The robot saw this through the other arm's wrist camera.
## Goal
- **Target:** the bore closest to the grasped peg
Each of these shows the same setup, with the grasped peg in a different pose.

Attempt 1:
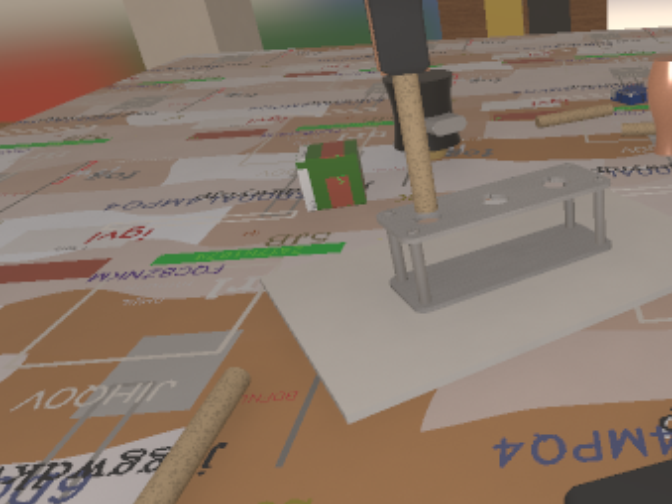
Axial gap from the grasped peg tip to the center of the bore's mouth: 3.6 mm

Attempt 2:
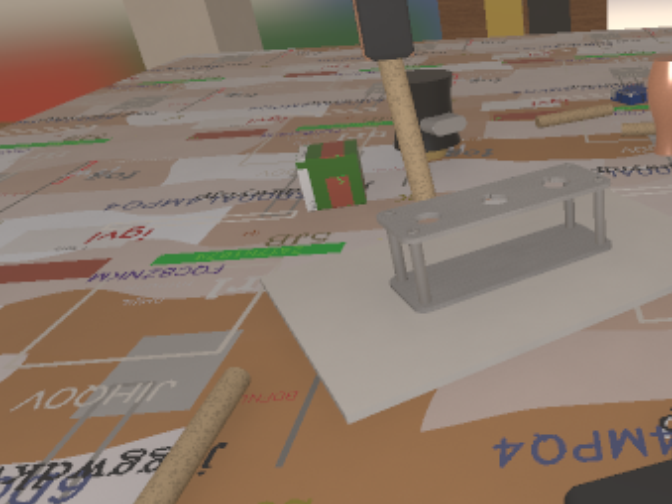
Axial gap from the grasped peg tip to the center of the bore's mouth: 8.5 mm

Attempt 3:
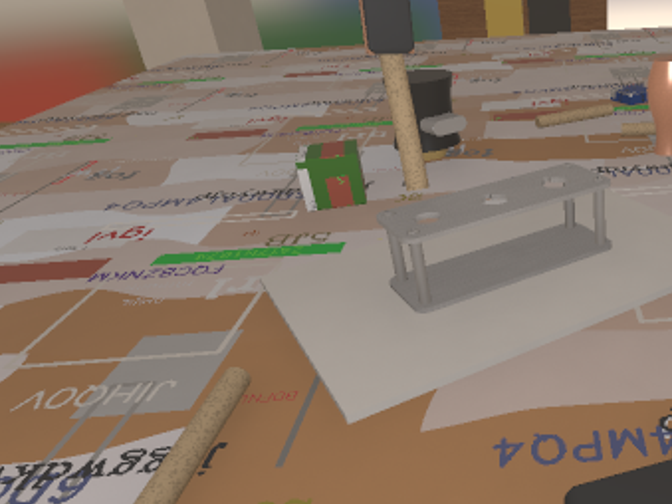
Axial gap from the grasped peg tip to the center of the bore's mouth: 8.6 mm

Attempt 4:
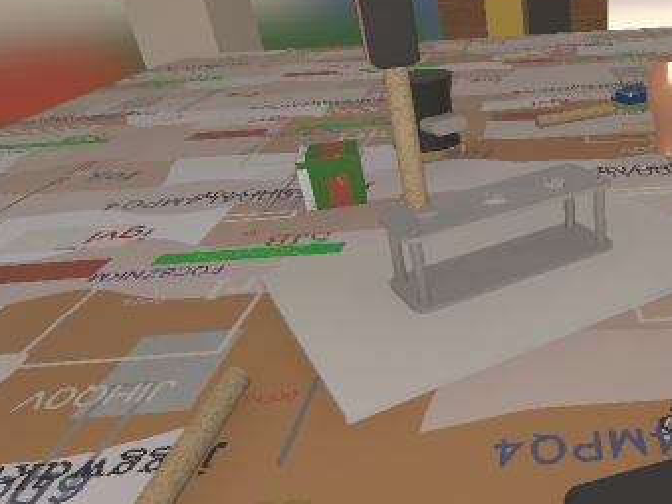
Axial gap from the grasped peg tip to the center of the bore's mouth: 6.1 mm

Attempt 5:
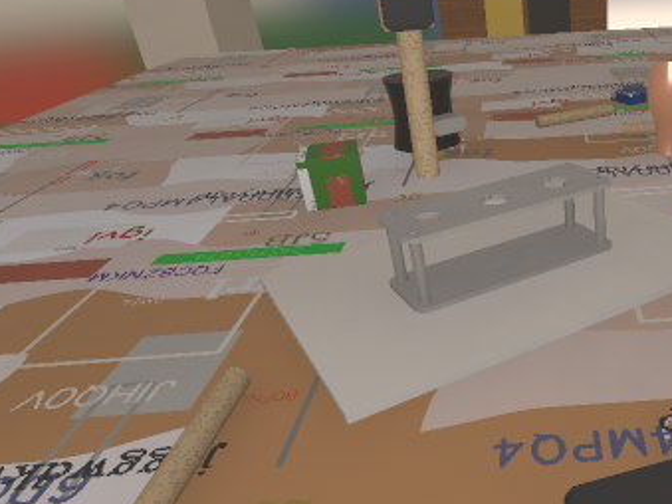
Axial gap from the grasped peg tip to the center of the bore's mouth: 17.4 mm

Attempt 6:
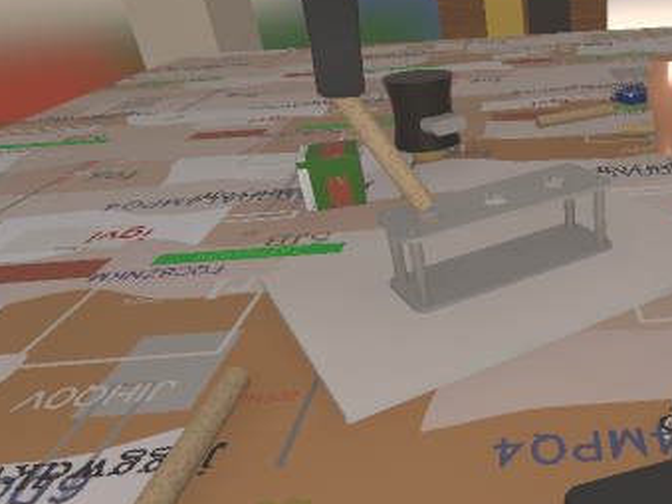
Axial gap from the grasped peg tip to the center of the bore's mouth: 3.4 mm

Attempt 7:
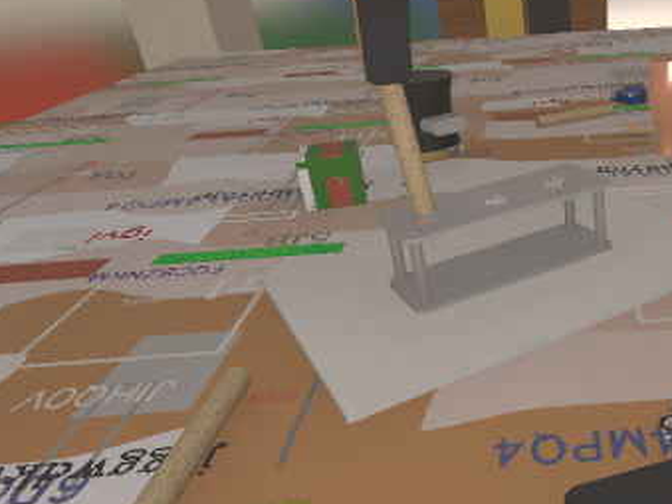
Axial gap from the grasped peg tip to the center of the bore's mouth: 1.6 mm

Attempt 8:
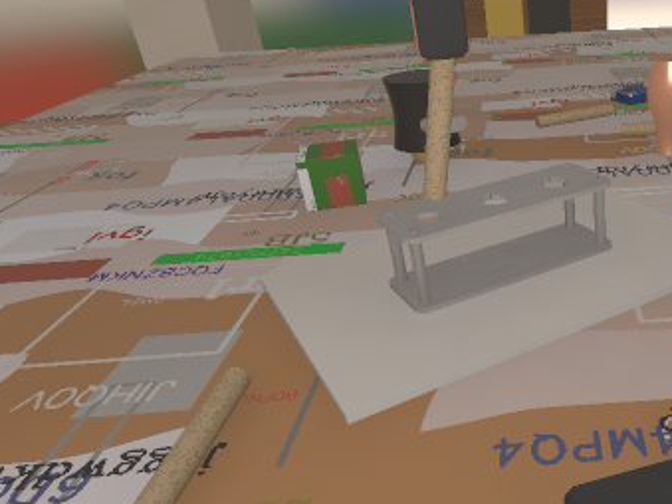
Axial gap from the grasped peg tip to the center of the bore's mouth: 8.2 mm
